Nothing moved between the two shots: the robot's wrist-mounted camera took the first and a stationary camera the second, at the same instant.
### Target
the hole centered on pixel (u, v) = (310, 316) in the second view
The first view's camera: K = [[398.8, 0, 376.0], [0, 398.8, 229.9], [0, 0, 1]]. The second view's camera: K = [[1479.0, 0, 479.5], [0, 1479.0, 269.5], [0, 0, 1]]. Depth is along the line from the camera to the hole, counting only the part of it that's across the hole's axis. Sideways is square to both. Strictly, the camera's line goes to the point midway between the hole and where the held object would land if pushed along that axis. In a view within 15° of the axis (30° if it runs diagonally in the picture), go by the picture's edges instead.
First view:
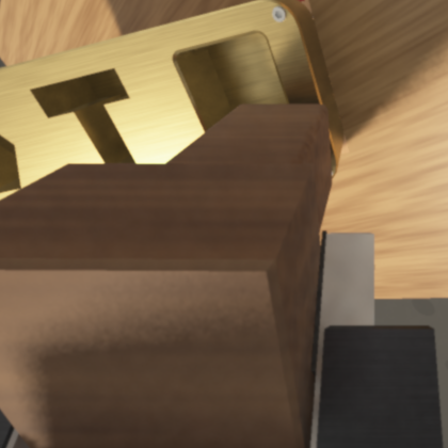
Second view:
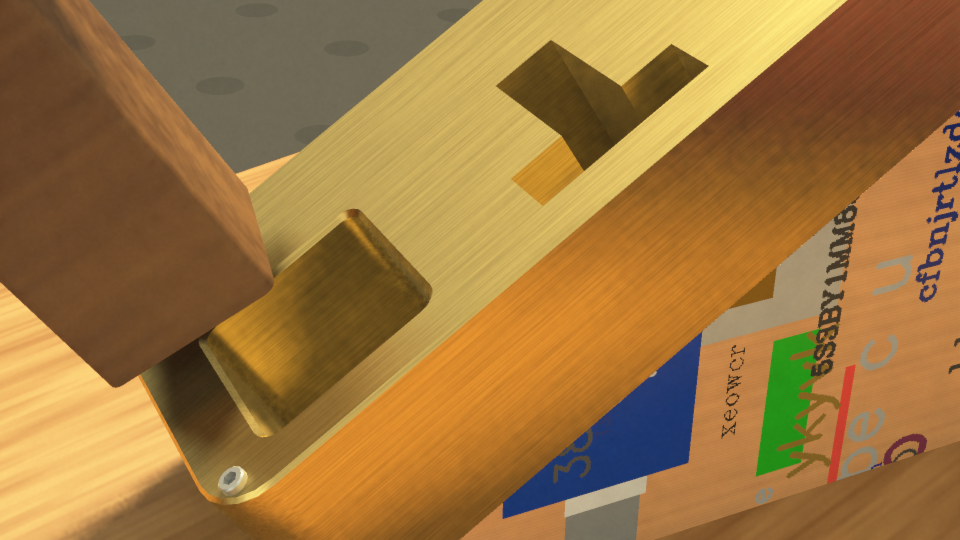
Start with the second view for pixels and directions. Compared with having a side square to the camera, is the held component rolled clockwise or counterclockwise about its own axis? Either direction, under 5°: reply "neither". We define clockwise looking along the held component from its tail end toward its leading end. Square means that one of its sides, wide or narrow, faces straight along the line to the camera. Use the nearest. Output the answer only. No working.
clockwise
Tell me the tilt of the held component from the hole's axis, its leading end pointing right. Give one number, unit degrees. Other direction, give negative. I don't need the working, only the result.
0
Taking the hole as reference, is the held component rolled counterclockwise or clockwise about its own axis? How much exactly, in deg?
clockwise, 12°
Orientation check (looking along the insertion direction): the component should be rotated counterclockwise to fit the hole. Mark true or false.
True
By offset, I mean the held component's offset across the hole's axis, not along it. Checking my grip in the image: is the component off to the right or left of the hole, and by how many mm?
Left, 12 mm
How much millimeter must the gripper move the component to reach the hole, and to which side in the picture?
12 mm to the right
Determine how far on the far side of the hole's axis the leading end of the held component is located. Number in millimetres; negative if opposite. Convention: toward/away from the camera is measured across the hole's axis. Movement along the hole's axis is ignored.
+23
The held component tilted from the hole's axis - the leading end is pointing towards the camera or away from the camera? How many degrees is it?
away, 1°
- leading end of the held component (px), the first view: (287, 148)
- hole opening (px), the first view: (235, 92)
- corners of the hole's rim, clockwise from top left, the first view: (172, 54), (262, 31), (294, 126), (212, 145)
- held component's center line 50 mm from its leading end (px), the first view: (249, 209)
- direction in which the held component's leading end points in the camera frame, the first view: [0.01, -0.51, 0.86]
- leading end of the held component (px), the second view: (181, 282)
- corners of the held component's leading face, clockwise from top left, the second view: (96, 277), (245, 181), (276, 288), (111, 392)
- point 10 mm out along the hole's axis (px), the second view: (276, 277)
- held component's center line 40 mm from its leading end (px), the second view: (28, 121)
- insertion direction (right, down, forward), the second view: [0.47, 0.63, 0.62]
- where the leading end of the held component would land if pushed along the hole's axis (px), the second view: (204, 306)
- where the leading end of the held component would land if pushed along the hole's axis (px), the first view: (290, 142)
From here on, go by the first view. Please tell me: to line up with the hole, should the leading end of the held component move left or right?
left
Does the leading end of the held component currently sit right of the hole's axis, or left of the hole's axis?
right
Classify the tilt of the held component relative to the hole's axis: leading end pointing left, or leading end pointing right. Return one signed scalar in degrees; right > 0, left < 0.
+1
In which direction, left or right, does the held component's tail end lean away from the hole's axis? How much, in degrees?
left, 1°
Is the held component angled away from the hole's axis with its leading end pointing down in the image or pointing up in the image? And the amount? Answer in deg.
0°
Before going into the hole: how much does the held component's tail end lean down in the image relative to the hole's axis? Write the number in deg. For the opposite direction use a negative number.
0
